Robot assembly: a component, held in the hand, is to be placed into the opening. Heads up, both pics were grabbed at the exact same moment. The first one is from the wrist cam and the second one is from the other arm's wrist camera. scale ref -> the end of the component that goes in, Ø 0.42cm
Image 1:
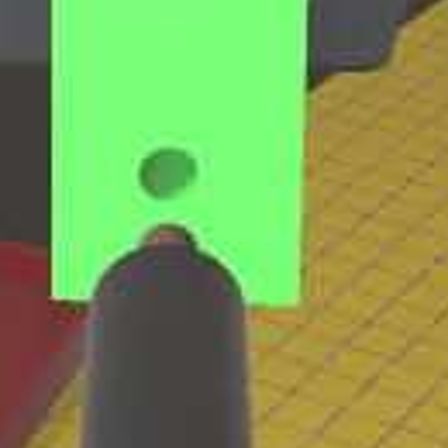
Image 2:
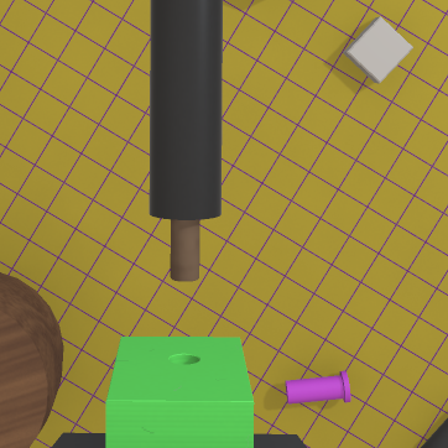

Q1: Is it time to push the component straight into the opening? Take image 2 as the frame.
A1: Yes. It's lined up and straight, so slide it straight in.
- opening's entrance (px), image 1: (169, 176)
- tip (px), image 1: (168, 249)
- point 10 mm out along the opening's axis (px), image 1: (168, 237)
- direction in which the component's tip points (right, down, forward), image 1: [0.04, -0.26, 0.97]
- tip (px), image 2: (184, 278)
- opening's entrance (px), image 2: (184, 358)
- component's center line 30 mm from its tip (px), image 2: (186, 69)
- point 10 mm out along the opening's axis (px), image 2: (184, 290)
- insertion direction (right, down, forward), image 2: [-0.01, 1.00, 0.03]
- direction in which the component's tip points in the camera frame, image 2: [-0.01, 1.00, 0.03]
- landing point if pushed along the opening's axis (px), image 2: (184, 358)
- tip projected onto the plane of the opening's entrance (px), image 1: (169, 176)

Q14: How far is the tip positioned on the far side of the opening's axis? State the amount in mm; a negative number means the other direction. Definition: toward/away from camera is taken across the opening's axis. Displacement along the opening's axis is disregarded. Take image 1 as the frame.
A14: 0.0
